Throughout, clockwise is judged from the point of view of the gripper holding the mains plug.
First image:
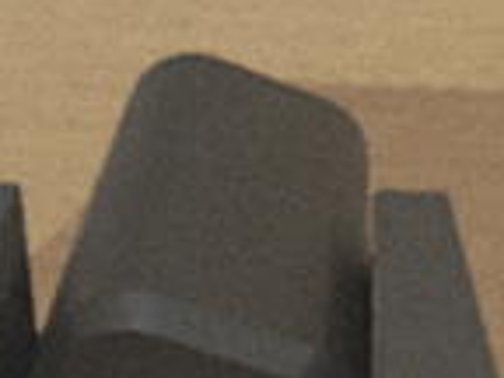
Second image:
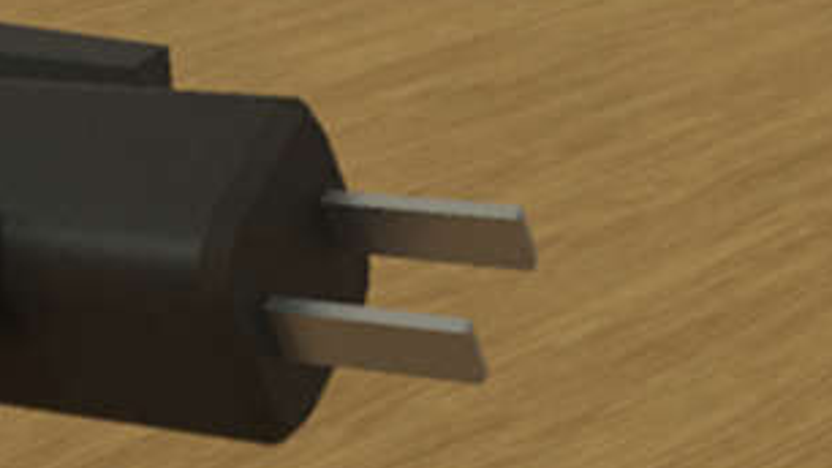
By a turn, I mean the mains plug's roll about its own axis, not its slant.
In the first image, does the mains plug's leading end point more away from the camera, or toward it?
Away
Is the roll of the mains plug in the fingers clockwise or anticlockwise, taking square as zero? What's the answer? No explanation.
Clockwise
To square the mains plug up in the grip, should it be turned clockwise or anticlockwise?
Anticlockwise
